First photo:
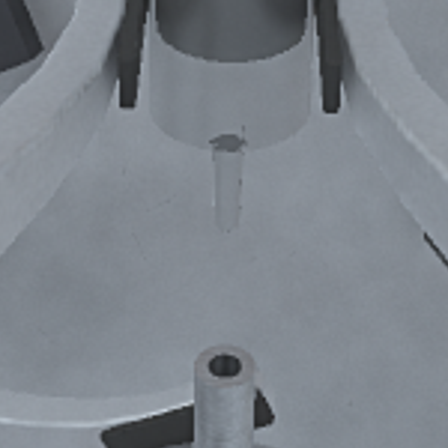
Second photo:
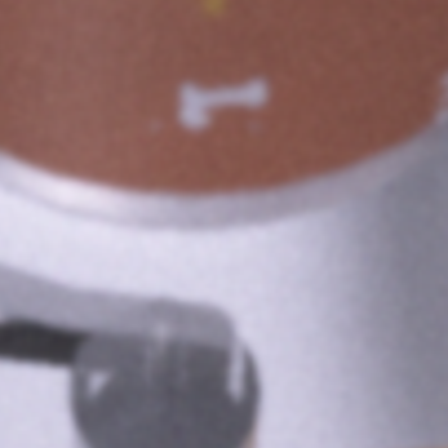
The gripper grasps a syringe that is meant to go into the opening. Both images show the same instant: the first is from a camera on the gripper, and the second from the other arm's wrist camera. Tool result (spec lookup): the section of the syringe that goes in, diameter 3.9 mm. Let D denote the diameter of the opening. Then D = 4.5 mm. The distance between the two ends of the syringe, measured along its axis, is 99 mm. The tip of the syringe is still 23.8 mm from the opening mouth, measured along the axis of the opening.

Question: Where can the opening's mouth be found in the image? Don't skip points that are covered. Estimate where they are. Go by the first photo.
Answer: (224,366)
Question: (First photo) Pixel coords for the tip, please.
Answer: (227,222)
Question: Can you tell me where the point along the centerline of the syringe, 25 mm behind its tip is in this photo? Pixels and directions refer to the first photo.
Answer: (230,51)
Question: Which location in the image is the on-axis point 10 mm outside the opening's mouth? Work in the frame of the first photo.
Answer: (226,306)
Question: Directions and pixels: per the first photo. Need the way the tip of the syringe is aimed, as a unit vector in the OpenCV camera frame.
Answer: [-0.02, 0.90, 0.43]
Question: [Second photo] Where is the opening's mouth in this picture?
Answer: (176,184)
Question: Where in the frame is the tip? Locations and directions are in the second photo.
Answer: (166,310)
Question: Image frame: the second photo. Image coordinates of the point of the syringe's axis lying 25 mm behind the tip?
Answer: (163,420)
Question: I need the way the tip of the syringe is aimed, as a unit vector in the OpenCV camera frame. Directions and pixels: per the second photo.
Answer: [0.02, -0.63, -0.77]
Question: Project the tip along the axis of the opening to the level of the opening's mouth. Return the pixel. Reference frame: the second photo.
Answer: (169,185)
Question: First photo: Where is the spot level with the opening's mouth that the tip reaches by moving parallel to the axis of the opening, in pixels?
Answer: (223,369)
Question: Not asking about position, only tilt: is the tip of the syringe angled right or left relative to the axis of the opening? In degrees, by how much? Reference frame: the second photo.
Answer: 0°
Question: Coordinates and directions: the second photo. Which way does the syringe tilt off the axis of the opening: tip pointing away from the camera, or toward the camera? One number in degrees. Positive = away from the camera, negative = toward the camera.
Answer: 0
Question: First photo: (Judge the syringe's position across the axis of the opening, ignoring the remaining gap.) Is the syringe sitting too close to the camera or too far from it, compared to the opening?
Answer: Too close
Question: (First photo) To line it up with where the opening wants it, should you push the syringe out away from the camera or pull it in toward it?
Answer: Push out
